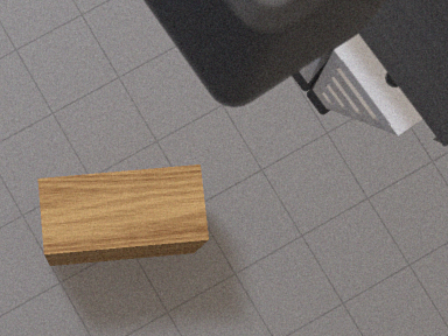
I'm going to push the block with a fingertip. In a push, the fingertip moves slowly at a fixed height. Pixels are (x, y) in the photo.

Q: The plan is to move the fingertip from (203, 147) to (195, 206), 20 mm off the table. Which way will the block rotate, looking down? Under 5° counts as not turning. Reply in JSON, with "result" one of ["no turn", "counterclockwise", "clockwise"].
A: {"result": "clockwise"}
